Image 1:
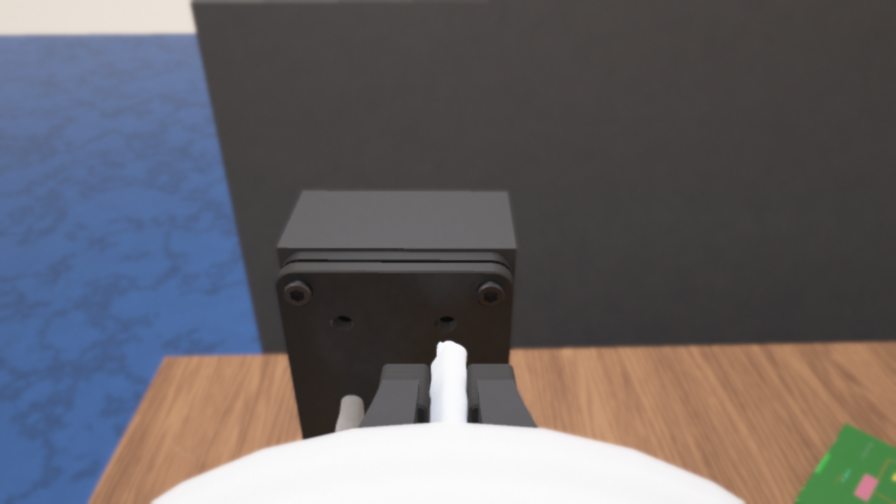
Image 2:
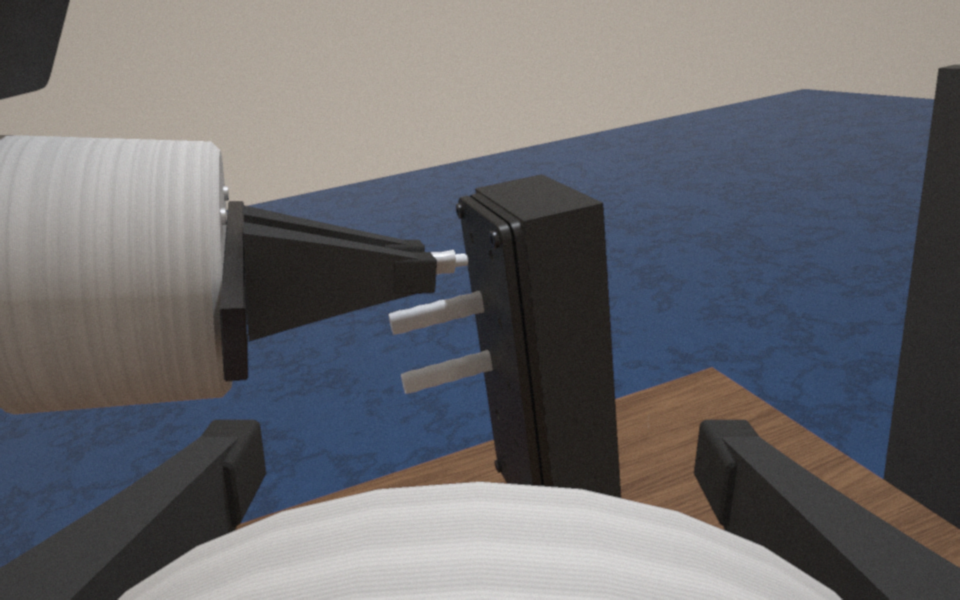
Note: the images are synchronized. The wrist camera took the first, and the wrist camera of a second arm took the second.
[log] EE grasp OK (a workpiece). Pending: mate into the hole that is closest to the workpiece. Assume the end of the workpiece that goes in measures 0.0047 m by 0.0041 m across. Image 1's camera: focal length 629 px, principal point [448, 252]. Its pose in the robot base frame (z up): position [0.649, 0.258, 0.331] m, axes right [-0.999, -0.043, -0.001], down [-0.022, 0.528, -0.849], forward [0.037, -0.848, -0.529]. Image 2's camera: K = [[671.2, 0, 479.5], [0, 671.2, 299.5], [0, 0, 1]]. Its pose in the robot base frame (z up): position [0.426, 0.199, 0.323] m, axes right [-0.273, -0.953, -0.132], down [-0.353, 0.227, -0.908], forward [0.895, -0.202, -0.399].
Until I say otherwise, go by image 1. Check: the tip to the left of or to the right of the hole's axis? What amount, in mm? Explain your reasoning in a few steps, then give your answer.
Tip at [448, 348], hole at [446, 323]
Gap along the axis ≈ 9.9 mm
Pushed straight in, it lands at [449, 321]
Its miss has a component of 2.4 px right
Scale that way ≈ 4.2 px/mm
Offset = 2.4 / 4.2 = 0.6 mm
Final answer: right, 0.6 mm

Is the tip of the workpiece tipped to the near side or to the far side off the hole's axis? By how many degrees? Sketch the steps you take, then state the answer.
If it were straight, the workpiece would be seen about 41° from end-on
It's seen about 34° from end-on
Its tail end leans 41 - 34 = 7° to the near side, so its tip points to the far side
Final answer: far side, 7°

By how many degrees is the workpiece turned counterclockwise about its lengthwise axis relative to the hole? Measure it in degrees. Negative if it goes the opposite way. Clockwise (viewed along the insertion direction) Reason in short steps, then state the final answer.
Across its tip, its midline runs from [439, 344] to [458, 353]
Matched to the hole, that would run from [438, 348] to [459, 348]
So it's rolled about 31° clockwise
Final answer: -31

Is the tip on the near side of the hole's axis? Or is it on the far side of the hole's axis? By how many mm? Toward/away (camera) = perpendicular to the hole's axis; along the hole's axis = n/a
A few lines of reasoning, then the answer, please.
Image 1: tip at [448, 348], hole at [446, 323]
Image 2: tip at [466, 260], hole at [491, 255]
Let g be the gap along the axis, d the offset away from image 1's camera, and s the offset to the right in image 1
s ≈ 0.6 mm
In image 1 it looks 5.5 mm out along the axis: 0.62 g + 0.78 d = 5.5
In image 2 it looks 9.4 mm out along the axis: 0.97 g + 0.1 d - 0.24 s = 9.4
Solving: g = 9.9 mm, d = -0.8 mm
Final answer: near side, 0.8 mm
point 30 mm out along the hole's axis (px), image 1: [445, 418]
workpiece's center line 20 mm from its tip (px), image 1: [448, 406]
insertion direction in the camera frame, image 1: [0.01, -0.53, 0.85]
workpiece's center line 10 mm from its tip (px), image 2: [440, 263]
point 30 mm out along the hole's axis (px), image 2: [413, 274]
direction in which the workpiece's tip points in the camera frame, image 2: [0.95, -0.13, 0.28]
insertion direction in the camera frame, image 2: [0.94, -0.24, 0.23]
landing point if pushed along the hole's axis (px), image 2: [491, 254]

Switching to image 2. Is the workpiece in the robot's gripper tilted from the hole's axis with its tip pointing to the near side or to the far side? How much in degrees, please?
far side, 2°

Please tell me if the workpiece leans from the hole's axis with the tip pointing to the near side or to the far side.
far side

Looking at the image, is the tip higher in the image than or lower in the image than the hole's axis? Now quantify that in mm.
higher, 0.6 mm

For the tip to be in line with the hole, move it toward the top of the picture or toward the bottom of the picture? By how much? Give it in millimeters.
down, 0.6 mm

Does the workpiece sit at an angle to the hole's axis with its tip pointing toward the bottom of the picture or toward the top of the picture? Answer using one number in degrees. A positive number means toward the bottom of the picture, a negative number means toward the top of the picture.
6

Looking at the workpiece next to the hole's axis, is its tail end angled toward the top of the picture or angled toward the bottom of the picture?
up
